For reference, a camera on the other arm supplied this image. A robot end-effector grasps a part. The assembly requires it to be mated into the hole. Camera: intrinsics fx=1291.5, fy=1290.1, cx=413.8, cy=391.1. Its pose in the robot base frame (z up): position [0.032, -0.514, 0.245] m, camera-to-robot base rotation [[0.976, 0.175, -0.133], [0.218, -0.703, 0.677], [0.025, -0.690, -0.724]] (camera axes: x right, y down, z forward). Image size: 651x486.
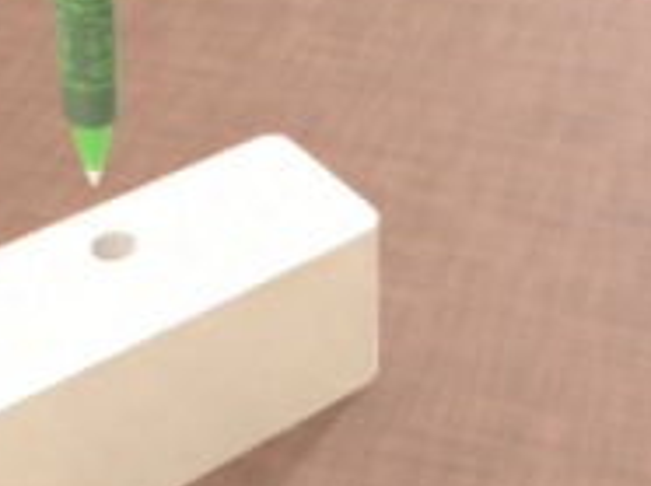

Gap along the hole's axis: 2.09 cm
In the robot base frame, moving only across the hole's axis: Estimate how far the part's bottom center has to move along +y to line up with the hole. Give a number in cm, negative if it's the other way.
0.59
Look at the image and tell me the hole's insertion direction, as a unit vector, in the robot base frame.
[0.00, 0.00, -1.00]
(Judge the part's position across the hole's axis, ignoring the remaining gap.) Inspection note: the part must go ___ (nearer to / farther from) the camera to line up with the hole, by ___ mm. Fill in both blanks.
Farther from, 5.9 mm
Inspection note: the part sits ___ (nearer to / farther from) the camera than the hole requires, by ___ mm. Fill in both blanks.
Nearer to, 5.9 mm
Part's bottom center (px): [94, 183]
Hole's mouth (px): [113, 245]
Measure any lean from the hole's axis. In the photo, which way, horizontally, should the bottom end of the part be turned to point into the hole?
Right
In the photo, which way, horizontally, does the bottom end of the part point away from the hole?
Left
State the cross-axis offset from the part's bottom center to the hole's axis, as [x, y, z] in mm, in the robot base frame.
[-1.5, 5.9, 0.0]
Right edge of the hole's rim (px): [139, 241]
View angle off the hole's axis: 51°
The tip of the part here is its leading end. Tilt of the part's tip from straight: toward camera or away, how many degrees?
Away, 6°
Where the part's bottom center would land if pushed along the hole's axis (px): [110, 264]
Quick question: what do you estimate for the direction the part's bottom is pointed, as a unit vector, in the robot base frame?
[-0.14, 0.04, -0.99]
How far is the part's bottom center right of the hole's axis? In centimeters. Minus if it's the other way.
-0.15
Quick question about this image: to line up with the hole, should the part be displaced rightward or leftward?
It should be displaced rightward.
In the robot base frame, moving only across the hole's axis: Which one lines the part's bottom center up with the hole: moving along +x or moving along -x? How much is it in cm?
-x, 0.15 cm
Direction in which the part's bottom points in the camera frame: [-0.15, 0.63, 0.76]
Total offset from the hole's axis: 0.61 cm
